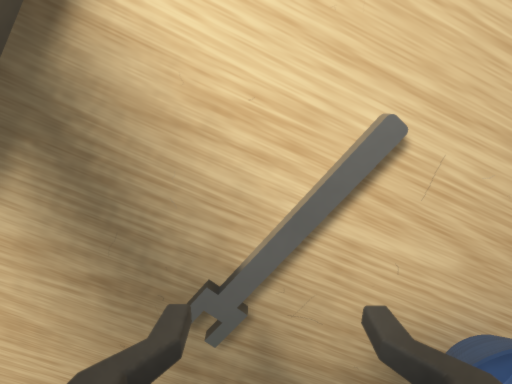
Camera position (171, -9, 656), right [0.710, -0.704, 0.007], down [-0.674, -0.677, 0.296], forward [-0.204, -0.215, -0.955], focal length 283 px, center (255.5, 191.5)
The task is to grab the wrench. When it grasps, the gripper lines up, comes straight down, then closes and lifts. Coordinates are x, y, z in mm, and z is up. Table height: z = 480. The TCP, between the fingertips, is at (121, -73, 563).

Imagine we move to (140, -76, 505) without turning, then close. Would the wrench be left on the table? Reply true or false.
true

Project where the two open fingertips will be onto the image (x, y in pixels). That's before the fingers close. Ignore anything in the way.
(238, 227) and (355, 228)

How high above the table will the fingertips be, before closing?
25 mm

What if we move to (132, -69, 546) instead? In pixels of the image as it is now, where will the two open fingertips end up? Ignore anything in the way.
(210, 268) and (363, 269)

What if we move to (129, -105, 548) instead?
(262, 321) and (408, 322)

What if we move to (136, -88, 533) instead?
(247, 272) and (383, 273)

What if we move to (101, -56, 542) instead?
(146, 286) and (291, 287)

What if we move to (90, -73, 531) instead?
(165, 306) and (293, 306)

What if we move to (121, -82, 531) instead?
(217, 280) and (350, 281)

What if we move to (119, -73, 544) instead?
(197, 287) and (344, 288)
